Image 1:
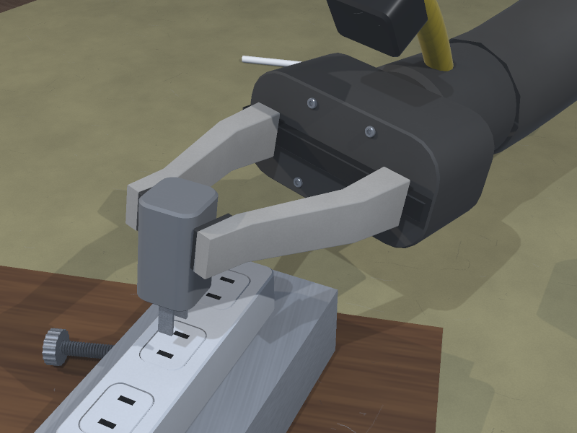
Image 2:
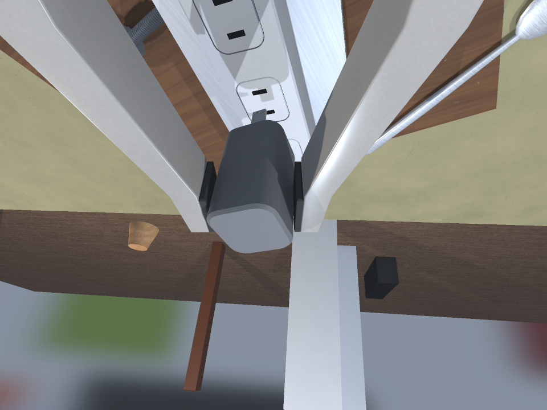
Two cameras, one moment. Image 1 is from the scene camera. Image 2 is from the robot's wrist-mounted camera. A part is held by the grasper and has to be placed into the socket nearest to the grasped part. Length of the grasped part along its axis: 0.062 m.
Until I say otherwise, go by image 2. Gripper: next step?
Swing the part's back end 9° farther from the camera, pivoting on its tip. Turn it 5° clockwise, as seen from its back end. Move the part 2.0 mm left. Then slide it straight in.

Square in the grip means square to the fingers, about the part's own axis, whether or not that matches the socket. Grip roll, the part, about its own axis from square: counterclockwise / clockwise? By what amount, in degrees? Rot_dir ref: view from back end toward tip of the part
20° counterclockwise
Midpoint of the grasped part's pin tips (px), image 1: x=172, y=325
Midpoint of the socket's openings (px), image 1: x=173, y=344
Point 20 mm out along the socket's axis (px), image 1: x=168, y=309
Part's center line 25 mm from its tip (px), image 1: x=175, y=275
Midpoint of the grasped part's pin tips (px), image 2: x=265, y=122
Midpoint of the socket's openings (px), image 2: x=263, y=102
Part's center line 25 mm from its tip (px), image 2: x=260, y=158
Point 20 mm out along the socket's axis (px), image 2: x=259, y=132
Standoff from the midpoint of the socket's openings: 12.9 mm
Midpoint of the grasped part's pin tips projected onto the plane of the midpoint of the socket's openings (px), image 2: x=267, y=103
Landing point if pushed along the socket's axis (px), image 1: x=175, y=347

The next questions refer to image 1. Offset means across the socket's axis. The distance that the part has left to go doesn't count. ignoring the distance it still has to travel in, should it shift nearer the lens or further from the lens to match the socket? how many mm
further from the lens, 1.9 mm

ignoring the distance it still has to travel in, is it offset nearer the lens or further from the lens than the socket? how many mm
nearer the lens, 1.9 mm
